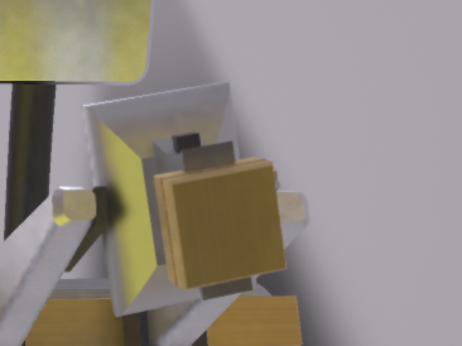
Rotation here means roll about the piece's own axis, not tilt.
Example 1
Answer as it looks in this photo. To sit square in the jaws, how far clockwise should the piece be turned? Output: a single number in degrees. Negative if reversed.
11
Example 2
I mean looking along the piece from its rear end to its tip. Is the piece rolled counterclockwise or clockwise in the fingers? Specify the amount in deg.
clockwise, 11°
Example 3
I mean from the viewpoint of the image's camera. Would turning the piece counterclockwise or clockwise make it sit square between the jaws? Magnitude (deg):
clockwise, 11°
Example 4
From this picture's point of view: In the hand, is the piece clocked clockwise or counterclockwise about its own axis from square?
counterclockwise
